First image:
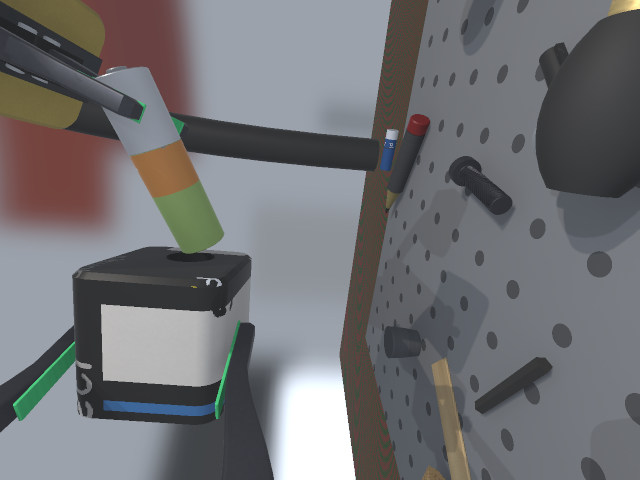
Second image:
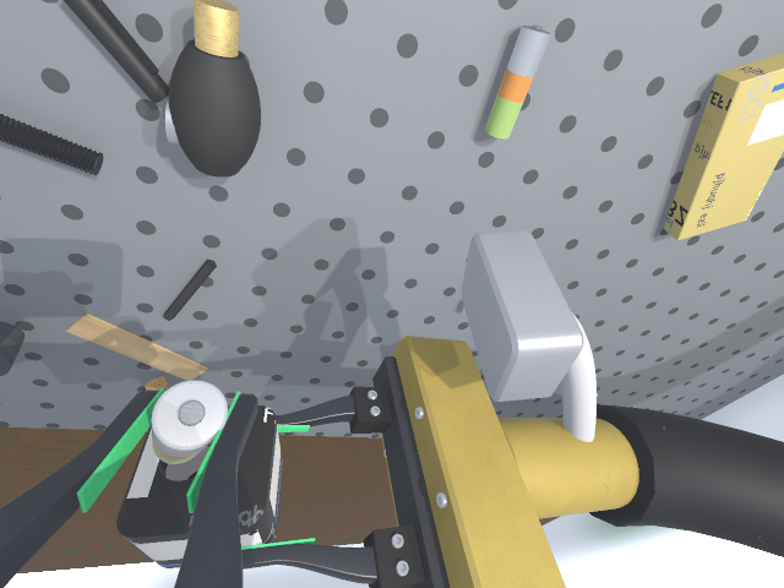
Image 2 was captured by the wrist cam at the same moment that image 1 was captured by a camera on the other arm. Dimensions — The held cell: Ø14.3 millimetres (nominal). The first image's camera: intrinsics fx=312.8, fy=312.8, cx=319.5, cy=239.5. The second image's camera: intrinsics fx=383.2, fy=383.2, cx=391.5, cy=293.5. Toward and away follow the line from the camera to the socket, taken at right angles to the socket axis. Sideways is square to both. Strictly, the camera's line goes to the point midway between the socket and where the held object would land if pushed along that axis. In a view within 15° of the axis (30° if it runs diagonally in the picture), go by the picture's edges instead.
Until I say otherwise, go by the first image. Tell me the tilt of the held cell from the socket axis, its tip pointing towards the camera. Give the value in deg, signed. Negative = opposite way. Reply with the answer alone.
-12.8
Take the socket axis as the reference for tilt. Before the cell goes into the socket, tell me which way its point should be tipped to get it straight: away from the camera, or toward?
Toward
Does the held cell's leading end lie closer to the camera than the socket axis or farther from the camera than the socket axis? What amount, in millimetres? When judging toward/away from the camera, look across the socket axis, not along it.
farther, 0.3 mm
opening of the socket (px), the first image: (191, 256)
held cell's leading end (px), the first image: (203, 242)
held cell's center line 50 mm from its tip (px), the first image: (118, 74)
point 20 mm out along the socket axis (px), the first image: (192, 194)
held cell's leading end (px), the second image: (179, 439)
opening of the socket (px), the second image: (185, 456)
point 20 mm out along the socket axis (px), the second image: (168, 425)
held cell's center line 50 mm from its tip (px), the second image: (191, 413)
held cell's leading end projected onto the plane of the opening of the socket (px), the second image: (183, 446)
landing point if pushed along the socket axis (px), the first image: (203, 256)
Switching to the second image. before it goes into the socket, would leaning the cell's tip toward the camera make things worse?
no
